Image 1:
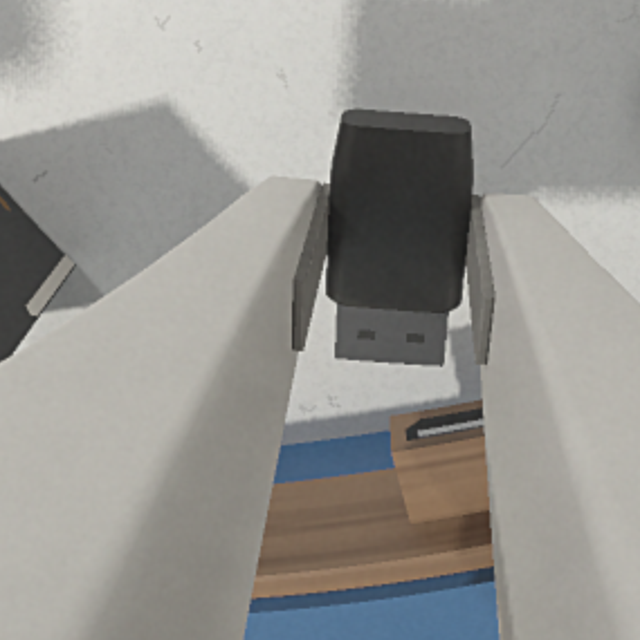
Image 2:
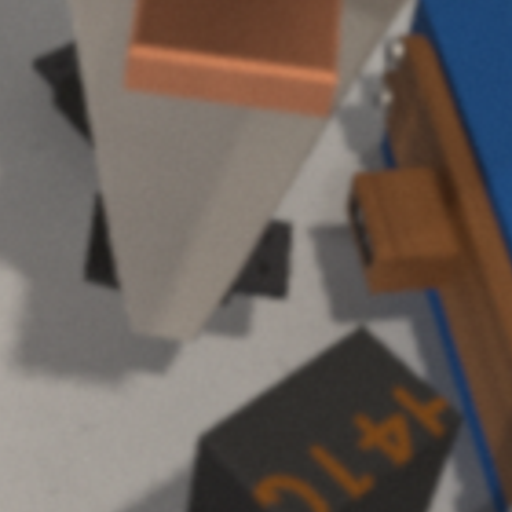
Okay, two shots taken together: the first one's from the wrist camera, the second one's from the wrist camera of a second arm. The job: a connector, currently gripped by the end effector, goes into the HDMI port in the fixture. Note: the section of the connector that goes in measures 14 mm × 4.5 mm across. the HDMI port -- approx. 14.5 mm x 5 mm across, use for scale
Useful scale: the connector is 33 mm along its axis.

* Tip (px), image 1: (389, 355)
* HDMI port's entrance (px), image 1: (457, 422)
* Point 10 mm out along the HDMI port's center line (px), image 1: (444, 364)
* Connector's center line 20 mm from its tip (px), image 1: (399, 219)
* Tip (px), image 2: (289, 264)
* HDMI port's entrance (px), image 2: (361, 233)
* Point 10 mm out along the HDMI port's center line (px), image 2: (302, 237)
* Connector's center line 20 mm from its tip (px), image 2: (167, 247)
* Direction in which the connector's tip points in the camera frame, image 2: [0.99, 0.14, -0.03]
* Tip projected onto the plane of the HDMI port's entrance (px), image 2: (372, 257)
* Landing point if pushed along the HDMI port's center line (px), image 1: (409, 437)

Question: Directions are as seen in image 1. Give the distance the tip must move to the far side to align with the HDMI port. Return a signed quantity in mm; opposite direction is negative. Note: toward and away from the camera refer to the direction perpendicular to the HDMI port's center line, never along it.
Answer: 1.4

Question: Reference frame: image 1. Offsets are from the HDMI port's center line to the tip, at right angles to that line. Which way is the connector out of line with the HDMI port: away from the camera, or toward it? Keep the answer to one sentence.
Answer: It is out of line toward the camera.

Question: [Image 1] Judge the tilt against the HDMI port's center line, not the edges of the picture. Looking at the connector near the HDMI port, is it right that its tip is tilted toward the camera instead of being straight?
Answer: No

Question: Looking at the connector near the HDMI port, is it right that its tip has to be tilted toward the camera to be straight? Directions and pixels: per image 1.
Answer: Yes

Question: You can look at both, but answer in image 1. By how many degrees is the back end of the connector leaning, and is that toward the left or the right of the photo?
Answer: 14°, toward the right.

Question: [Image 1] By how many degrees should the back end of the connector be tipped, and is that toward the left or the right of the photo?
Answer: 14°, toward the left.

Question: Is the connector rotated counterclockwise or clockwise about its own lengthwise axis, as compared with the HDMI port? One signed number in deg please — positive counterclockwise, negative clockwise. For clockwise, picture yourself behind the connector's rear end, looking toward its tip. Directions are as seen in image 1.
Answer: -4

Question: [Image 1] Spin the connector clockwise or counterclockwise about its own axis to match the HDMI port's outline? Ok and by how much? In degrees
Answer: 4° counterclockwise

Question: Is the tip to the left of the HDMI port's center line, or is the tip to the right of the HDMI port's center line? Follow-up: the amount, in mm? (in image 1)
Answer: 6.8 mm left

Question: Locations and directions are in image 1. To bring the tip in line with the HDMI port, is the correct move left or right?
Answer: Right

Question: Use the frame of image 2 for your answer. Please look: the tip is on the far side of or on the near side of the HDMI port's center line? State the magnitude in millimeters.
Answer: 5.5 mm to the near side

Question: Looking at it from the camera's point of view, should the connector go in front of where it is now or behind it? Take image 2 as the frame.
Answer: behind
